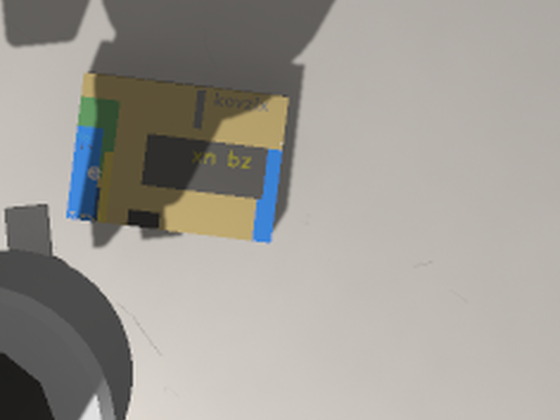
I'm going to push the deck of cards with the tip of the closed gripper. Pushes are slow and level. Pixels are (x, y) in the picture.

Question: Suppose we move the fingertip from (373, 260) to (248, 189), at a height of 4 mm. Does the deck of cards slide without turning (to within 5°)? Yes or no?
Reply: Yes
